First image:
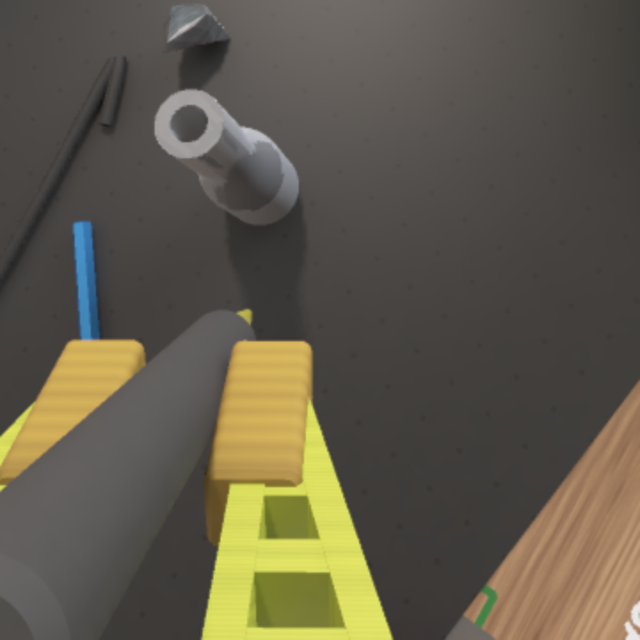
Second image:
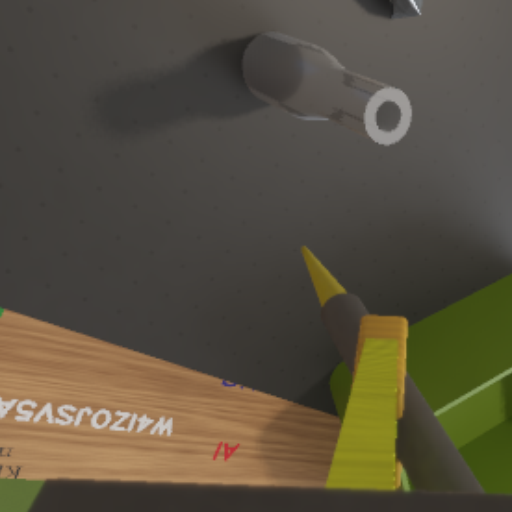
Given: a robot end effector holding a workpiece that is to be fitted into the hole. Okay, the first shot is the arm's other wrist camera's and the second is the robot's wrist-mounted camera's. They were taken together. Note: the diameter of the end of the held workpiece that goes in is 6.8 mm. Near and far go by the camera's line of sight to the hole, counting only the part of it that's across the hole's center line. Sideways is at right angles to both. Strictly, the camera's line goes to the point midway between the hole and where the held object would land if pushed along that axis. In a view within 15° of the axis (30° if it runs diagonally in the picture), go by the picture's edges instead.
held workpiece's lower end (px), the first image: [247, 313]
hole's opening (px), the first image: [188, 123]
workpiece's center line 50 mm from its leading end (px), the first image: [186, 389]
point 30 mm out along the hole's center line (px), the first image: [137, 78]
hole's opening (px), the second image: [388, 116]
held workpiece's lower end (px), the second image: [303, 248]
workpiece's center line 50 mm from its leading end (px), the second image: [381, 378]
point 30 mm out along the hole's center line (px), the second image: [455, 144]
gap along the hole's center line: 23.6 mm
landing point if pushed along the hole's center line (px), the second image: [263, 216]
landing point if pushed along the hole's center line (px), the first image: [274, 317]
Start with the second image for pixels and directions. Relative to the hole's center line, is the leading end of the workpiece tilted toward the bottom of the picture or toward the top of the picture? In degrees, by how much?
up, 11°
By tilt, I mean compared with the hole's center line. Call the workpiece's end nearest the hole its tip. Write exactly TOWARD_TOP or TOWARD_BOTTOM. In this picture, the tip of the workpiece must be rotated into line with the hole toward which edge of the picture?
TOWARD_BOTTOM
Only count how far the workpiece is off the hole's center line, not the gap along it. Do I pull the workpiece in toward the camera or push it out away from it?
Push it out away from the camera, 19.3 mm.
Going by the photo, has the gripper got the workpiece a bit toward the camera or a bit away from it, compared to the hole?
A bit toward the camera, 19.3 mm.
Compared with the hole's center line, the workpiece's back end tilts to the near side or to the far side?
near side
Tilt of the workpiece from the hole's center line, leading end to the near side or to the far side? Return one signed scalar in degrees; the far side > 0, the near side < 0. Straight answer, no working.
5
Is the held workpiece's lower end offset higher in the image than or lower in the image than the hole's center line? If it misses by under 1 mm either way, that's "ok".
lower
